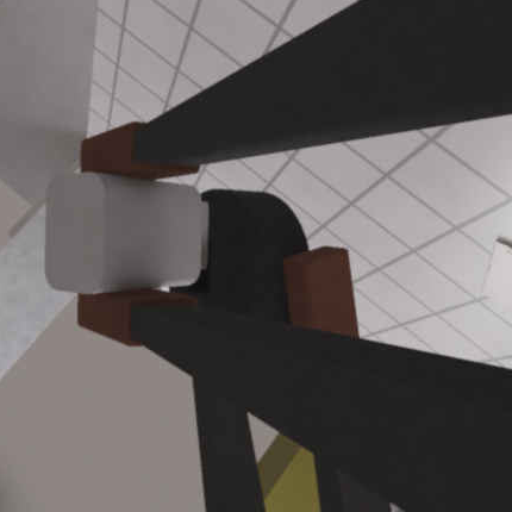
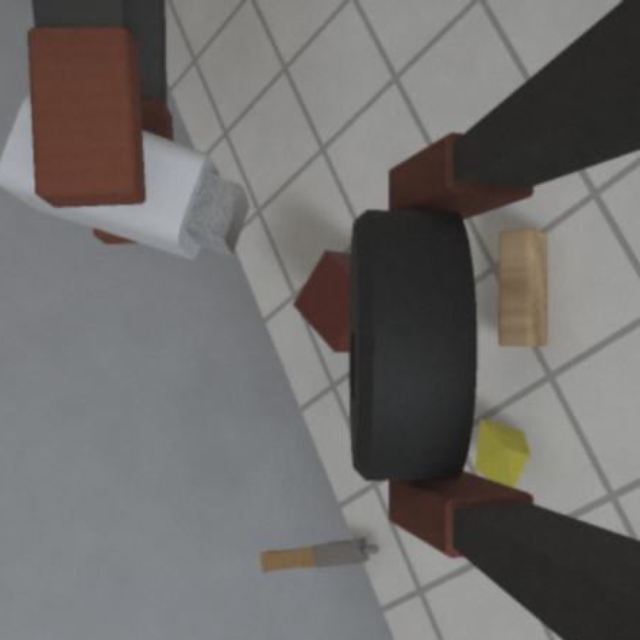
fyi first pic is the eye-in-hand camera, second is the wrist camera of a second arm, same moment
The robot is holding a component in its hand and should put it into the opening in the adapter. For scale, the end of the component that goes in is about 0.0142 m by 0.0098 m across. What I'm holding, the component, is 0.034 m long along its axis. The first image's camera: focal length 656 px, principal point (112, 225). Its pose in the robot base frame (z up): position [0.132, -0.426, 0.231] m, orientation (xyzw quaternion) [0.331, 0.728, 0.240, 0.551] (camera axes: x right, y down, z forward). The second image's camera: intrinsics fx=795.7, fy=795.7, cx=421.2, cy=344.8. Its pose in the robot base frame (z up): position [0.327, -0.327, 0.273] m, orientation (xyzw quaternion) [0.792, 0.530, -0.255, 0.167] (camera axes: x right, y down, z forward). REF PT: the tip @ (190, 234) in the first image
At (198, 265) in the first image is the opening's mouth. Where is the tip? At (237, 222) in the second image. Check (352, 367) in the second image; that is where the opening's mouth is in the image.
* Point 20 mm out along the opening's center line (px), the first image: (132, 265)
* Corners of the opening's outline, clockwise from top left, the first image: (189, 235), (212, 238), (208, 297), (186, 291)
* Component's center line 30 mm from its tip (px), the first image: (90, 233)
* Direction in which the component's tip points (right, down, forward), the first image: [0.71, 0.02, 0.71]
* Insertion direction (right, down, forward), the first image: [0.89, 0.03, 0.45]
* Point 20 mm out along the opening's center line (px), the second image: (225, 367)
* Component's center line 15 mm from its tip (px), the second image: (151, 192)
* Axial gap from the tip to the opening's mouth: 19.1 mm
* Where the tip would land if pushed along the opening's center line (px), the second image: (350, 224)
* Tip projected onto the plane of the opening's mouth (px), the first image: (259, 236)

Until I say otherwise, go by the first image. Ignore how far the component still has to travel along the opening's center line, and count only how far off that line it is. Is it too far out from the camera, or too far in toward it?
Too far in toward the camera, 25.0 mm.

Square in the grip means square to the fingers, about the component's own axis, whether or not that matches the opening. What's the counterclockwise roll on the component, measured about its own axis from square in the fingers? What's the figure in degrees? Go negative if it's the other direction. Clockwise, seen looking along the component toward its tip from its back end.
0

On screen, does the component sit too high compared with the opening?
Yes

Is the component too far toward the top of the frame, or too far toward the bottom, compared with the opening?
Too far toward the top

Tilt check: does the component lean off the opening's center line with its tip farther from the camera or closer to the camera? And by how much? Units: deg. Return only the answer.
Farther, 18°

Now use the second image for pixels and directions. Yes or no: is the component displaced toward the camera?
No

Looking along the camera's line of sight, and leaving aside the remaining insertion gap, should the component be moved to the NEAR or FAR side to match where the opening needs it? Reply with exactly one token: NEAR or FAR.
NEAR
